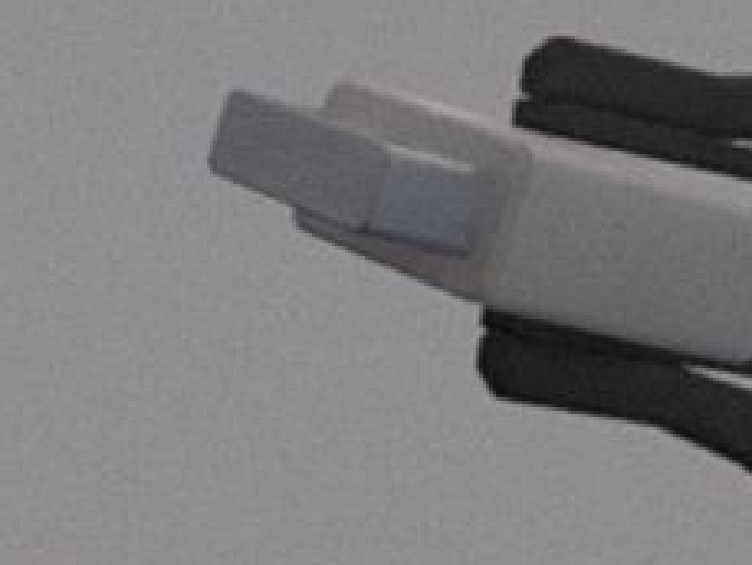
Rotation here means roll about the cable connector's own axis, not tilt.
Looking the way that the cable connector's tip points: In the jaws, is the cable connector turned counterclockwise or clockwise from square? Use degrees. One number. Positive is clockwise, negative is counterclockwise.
-10

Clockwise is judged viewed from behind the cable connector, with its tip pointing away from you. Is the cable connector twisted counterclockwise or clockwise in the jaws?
counterclockwise
